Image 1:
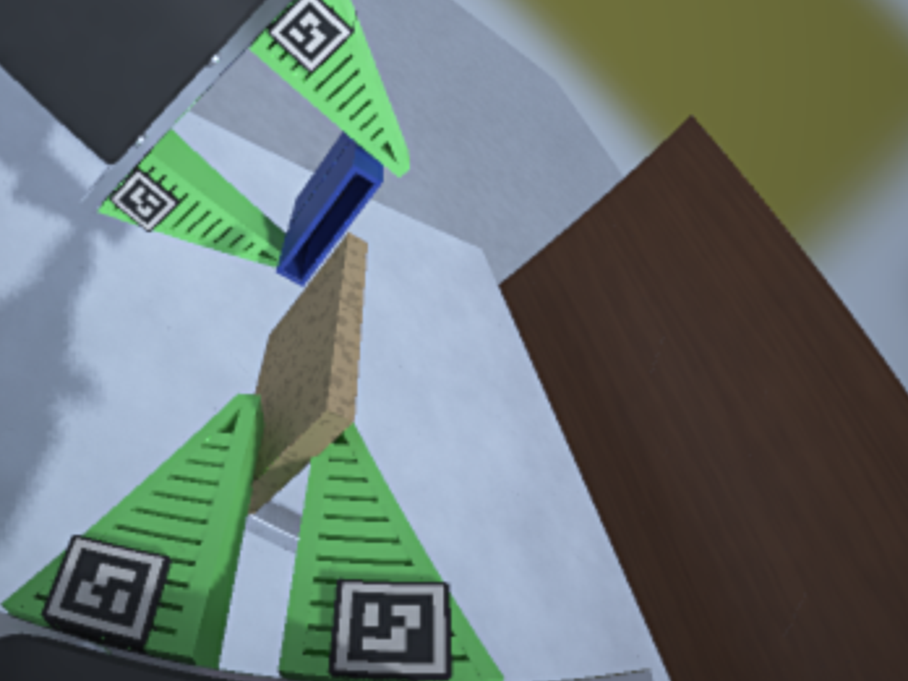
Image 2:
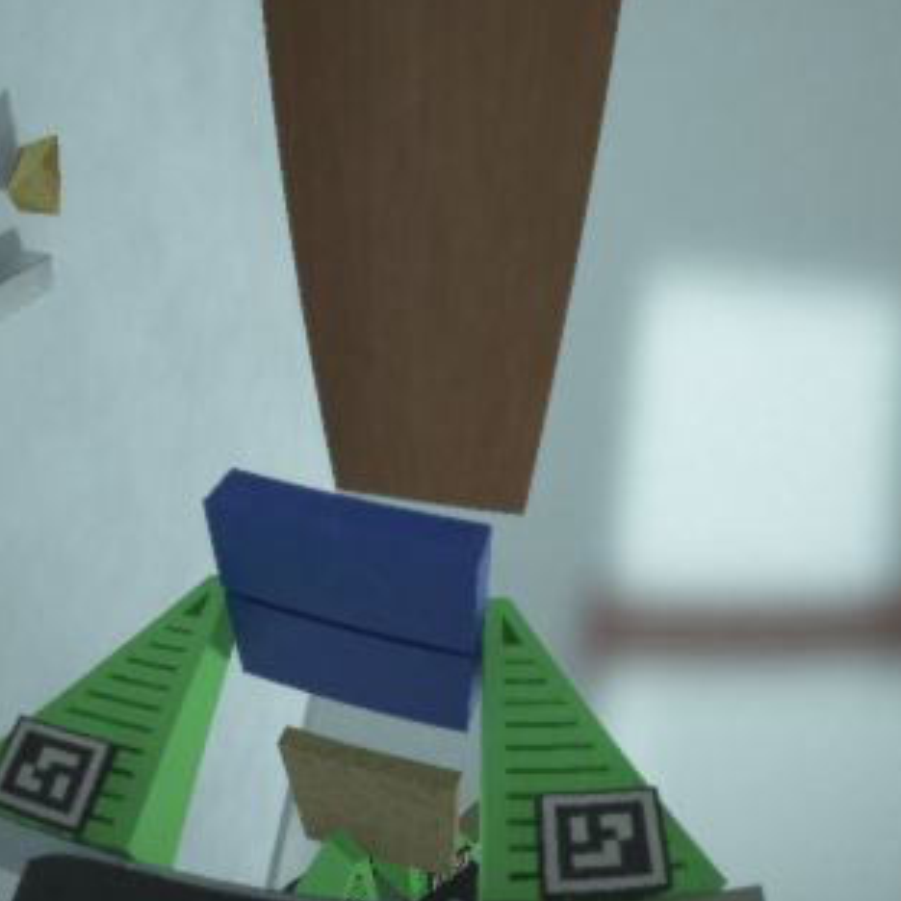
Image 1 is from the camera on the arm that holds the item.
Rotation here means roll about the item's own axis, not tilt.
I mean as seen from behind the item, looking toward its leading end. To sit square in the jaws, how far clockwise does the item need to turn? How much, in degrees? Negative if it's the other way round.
-31.4
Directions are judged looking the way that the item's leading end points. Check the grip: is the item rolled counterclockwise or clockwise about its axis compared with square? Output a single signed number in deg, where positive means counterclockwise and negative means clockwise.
-31.4
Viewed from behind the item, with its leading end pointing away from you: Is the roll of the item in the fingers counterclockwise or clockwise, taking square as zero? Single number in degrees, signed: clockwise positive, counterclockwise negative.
+31.4
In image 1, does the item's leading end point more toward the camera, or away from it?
away
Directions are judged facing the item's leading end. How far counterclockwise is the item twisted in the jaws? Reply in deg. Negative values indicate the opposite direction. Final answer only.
+31.4
